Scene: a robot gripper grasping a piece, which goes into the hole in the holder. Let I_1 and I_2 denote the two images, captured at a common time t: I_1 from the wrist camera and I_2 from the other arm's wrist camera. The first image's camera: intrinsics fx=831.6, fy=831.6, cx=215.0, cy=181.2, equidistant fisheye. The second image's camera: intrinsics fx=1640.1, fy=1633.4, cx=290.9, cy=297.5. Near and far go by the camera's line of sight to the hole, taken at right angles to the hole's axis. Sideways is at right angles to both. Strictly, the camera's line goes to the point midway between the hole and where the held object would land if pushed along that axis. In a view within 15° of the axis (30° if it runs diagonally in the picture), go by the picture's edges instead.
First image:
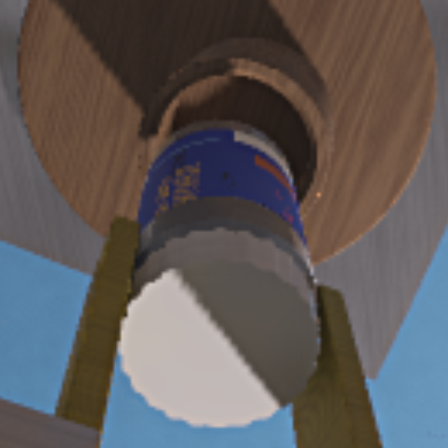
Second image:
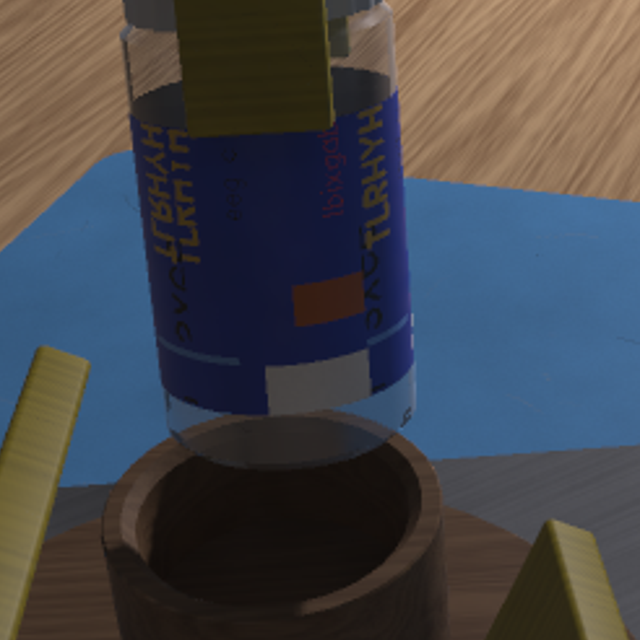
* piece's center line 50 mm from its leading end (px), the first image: (219, 281)
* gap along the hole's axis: 15.2 mm
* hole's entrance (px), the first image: (231, 153)
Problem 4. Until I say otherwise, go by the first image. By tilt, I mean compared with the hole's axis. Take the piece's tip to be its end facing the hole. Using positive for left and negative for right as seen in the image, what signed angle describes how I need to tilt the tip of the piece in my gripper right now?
-11°
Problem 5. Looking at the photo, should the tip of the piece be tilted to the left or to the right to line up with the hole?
To the right.
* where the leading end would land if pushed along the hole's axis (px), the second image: (301, 499)
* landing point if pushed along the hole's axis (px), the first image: (228, 169)
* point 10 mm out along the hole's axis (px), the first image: (225, 164)
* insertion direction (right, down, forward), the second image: [0.09, 0.85, 0.52]
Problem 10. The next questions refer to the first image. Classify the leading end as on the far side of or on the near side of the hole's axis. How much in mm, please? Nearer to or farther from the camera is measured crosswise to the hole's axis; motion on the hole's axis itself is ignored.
far side, 4.6 mm
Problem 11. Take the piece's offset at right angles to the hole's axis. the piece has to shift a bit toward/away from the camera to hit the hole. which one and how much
toward, 4.6 mm
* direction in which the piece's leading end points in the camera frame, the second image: [0.08, 0.94, 0.34]
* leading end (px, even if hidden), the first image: (218, 187)
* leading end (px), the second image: (292, 420)
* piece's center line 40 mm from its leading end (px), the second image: (269, 165)
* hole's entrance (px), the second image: (270, 504)
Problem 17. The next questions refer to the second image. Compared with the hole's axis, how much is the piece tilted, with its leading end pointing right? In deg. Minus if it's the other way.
-1
